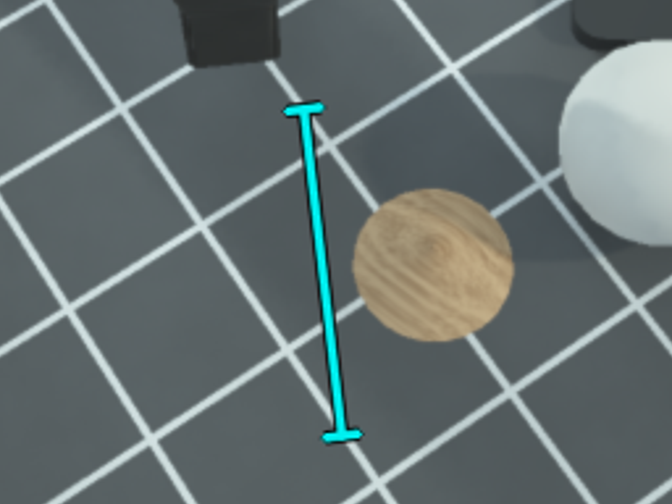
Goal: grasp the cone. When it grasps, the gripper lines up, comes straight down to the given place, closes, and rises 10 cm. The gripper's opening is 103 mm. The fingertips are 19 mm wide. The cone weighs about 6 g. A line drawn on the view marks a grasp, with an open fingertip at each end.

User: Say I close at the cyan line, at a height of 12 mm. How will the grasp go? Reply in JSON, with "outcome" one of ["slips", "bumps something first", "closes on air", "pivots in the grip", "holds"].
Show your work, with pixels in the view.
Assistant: Open fingertips: [303, 109] and [342, 435]
Way in: clear.
Between the pads: nothing. They close 19 mm to the side of it.
Answer: {"outcome": "closes on air"}
